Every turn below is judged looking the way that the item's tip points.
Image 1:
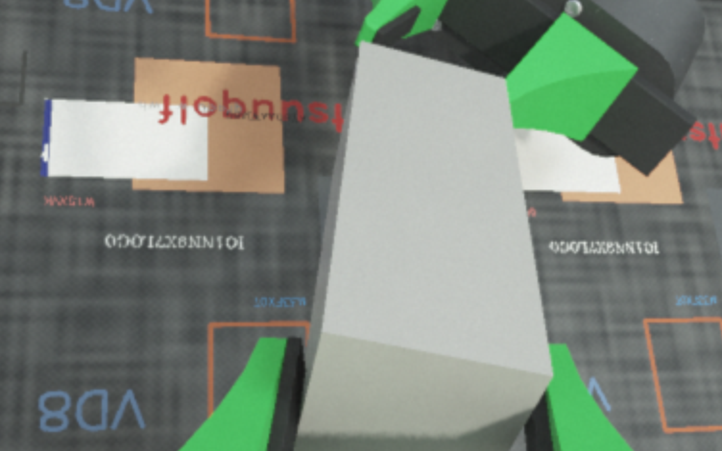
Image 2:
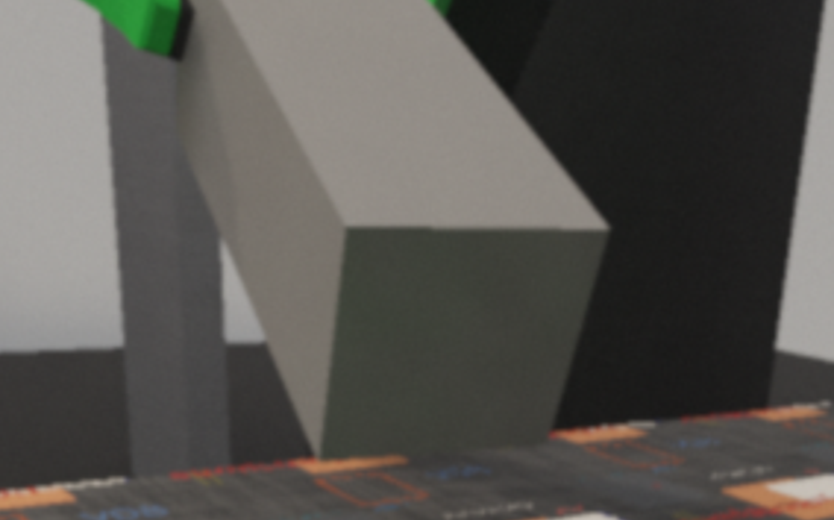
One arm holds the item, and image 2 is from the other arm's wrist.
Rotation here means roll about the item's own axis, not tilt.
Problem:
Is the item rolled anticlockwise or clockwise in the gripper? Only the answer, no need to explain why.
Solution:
Clockwise
